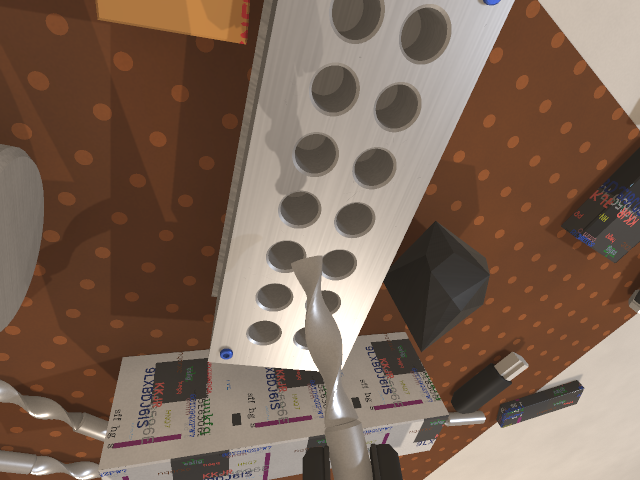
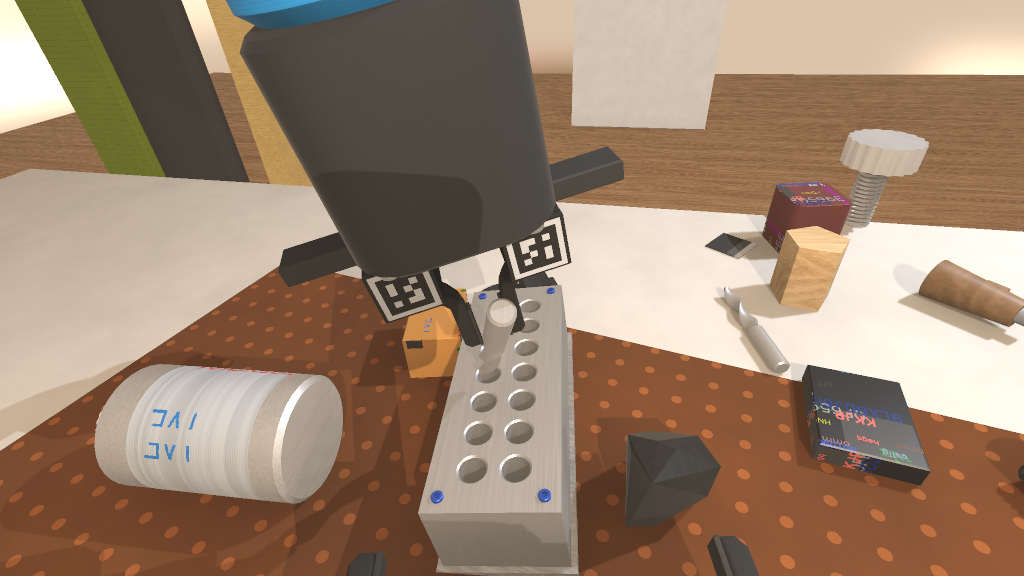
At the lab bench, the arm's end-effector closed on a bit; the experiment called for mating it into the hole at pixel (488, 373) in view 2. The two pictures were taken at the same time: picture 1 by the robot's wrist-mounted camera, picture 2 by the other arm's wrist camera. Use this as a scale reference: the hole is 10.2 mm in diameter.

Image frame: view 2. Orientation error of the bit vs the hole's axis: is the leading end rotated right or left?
Left
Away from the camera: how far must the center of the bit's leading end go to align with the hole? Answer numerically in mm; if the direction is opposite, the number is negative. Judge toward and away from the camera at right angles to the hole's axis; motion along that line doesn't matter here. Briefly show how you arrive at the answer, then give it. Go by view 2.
View 2: leading end at (487, 366), hole at (488, 373)
View 1: leading end at (306, 260), hole at (299, 210)
Let g be the gap along the axis, d the offset away from view 2's camera, and s the offset to the right in view 2
s ≈ 0.4 mm
In view 2 it looks 3.0 mm out along the axis: 0.73 g + 0.68 d = 3.0
In view 1 it looks 12.7 mm out along the axis: 0.49 g - 0.87 d + 0.08 s = 12.7
Solving: g = 11.6 mm, d = -8.0 mm
So: +8.0
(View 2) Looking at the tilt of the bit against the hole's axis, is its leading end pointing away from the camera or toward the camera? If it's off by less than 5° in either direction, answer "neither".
Away
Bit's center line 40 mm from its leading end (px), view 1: (343, 430)
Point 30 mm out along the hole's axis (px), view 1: (311, 282)
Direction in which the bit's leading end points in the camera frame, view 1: [-0.22, -0.92, 0.32]
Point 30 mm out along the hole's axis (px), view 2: (474, 320)
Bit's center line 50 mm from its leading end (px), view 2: (496, 331)
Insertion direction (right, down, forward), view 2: [0.16, 0.82, 0.56]
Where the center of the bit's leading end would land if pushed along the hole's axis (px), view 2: (492, 386)
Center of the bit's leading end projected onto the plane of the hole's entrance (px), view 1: (302, 235)
